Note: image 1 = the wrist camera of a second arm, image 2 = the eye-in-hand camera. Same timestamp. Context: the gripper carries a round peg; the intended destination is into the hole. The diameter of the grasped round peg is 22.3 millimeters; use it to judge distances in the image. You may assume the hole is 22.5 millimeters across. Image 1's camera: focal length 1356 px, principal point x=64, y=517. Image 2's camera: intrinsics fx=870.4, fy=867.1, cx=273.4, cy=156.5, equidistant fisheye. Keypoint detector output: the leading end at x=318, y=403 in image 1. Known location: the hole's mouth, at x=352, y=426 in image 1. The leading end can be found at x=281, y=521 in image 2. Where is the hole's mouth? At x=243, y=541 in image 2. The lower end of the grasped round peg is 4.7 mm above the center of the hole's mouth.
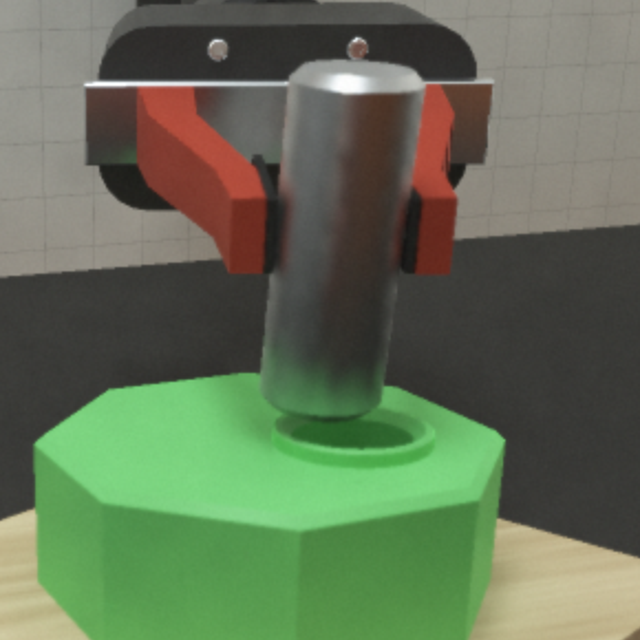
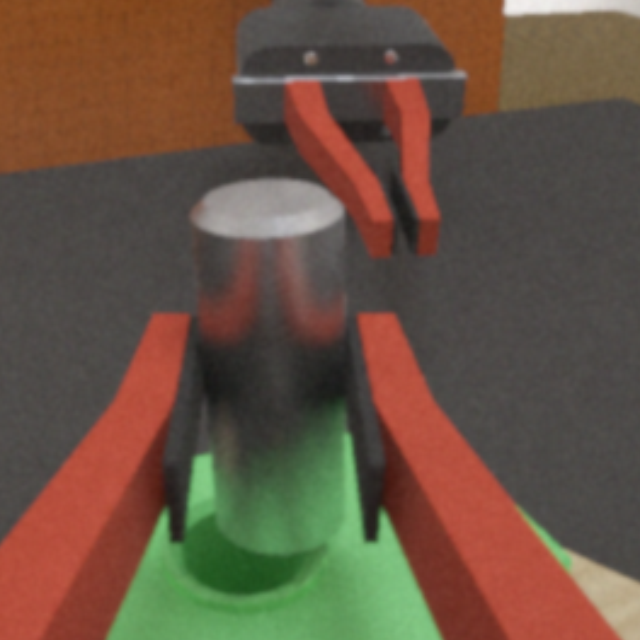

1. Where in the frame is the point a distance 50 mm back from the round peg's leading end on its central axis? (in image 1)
x=351, y=126
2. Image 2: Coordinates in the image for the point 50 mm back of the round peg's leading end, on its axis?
x=269, y=257
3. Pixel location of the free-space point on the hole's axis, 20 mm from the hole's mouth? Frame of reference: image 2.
x=242, y=456
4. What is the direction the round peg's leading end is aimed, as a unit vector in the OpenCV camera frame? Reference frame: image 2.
[0.04, 0.96, 0.26]
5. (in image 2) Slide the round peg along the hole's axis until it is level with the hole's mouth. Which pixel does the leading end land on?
x=281, y=539
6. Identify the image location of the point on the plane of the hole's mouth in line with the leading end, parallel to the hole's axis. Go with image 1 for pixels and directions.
x=317, y=427
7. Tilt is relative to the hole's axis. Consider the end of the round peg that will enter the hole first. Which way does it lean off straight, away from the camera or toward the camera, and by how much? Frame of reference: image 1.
Away from the camera, 5°
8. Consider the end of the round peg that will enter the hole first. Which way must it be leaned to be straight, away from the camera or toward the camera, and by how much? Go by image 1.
Toward the camera, 5°
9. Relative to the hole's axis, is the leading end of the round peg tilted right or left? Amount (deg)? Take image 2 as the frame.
right, 3°
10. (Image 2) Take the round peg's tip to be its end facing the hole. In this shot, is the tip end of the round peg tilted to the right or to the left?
It's tilted to the right.
